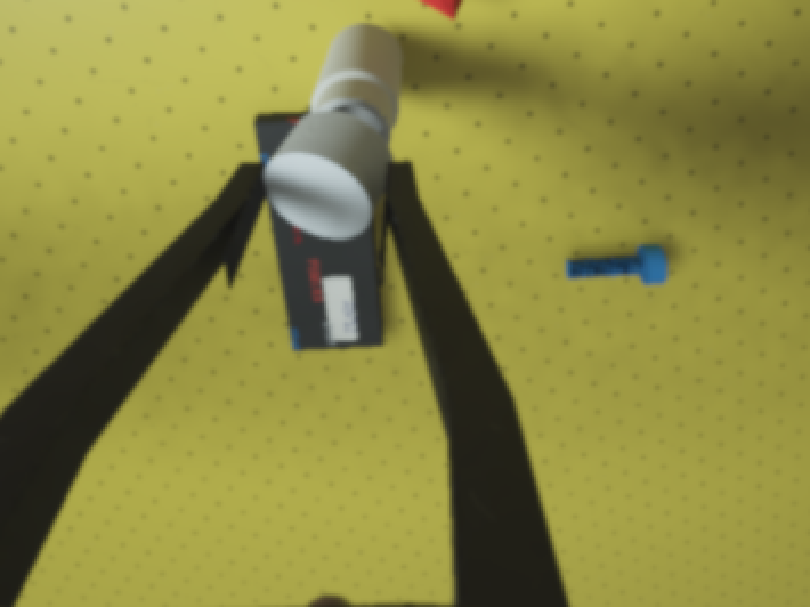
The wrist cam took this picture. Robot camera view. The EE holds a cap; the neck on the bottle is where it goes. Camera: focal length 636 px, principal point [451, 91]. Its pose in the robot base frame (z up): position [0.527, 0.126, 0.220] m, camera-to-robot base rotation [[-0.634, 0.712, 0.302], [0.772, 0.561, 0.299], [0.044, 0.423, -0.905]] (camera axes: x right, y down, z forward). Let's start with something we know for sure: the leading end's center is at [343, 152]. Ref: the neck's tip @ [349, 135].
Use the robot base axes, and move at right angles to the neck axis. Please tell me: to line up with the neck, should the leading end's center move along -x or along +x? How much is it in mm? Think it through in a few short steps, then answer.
Move right ≈ 0.7 mm, along [-0.43, 0.90, 0.00]
Move farther from the camera ≈ 3.8 mm, along [0.90, 0.43, 0.00]
x: 0.7 × -0.43 + 3.8 × 0.9 = 3.1 mm
Answer: 3.1 mm +x

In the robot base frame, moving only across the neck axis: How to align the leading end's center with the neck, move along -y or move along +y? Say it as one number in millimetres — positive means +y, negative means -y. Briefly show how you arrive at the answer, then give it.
Move right ≈ 0.7 mm, along [-0.43, 0.90, 0.00]
Move farther from the camera ≈ 3.8 mm, along [0.90, 0.43, 0.00]
y: 0.7 × 0.9 + 3.8 × 0.43 = 2.3 mm
Answer: 2.3

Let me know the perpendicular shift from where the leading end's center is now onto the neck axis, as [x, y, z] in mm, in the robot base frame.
[3.1, 2.2, 0.0]

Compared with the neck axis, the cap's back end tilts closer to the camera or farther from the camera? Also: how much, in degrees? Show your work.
Leading end at [343, 152]
10 mm back along its center line: [330, 175]
If it were straight, that would be at [340, 170]
The difference has a component of 7.7 px farther from the camera
At about 2.97 px/mm, that's 7.7 / 2.97 = 2.6 mm
Its back end leans asin(2.6 / 10) = 15° that way, so its leading end points closer to the camera
Answer: 15 degrees farther

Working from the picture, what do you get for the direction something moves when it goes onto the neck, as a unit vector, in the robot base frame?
[0.00, 0.00, -1.00]

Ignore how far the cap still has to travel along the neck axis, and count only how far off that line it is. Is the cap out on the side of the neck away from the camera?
No

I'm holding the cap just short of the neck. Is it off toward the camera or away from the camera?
It's off toward the camera.

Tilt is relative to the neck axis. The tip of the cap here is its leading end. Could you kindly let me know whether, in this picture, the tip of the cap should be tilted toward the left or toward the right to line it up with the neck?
The tip should be tilted toward the left.

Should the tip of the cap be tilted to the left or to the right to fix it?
The tip should be tilted to the left.
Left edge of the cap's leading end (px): [294, 133]
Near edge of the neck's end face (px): [357, 100]
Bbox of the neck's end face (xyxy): [310, 99, 389, 168]
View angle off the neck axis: 30 degrees
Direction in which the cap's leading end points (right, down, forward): [0.26, -0.57, 0.78]
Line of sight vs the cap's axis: 48 degrees
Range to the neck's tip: 21.1 cm
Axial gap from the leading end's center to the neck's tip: 17.8 mm
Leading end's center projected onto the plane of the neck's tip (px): [349, 124]
